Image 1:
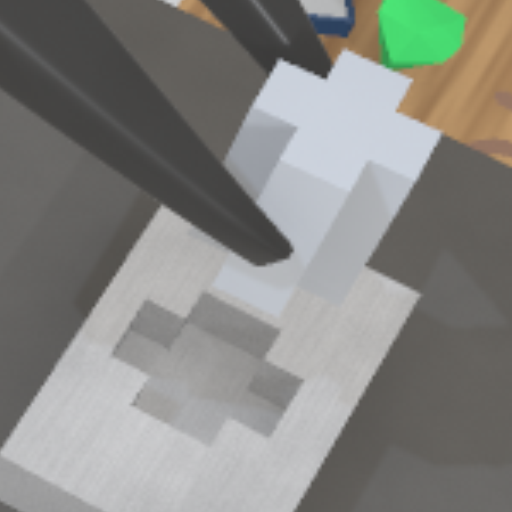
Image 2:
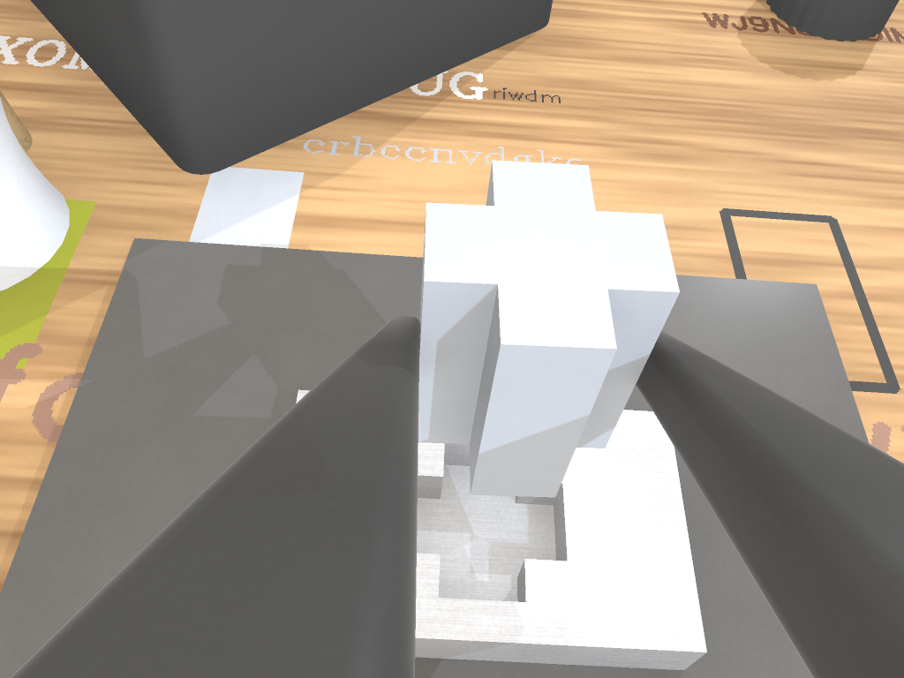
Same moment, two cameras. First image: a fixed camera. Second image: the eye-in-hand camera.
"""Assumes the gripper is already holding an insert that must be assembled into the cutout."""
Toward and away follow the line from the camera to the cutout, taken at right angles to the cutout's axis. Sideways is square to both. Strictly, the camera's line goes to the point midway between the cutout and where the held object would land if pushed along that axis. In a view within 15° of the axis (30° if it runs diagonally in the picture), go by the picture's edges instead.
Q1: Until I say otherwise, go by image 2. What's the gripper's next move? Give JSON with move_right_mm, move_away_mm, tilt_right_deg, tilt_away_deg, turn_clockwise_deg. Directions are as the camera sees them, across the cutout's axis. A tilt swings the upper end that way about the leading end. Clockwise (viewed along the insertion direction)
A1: {"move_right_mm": 0.1, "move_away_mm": -0.5, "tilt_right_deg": 0, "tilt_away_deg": 0, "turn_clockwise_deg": 2}
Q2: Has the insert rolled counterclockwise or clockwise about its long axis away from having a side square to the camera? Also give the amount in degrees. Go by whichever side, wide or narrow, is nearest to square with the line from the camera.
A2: counterclockwise, 14 degrees
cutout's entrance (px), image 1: (206, 367)
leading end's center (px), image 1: (276, 246)
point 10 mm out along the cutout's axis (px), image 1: (221, 341)
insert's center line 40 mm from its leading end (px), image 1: (344, 122)
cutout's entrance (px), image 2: (482, 516)
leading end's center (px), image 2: (508, 410)
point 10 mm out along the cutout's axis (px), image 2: (487, 497)
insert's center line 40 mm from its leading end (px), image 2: (547, 251)
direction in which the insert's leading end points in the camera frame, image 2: [-0.07, 0.59, 0.81]
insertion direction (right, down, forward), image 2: [-0.07, 0.59, 0.81]
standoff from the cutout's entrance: 44 mm
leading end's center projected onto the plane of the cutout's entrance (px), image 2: (482, 514)
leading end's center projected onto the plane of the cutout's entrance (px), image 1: (208, 368)
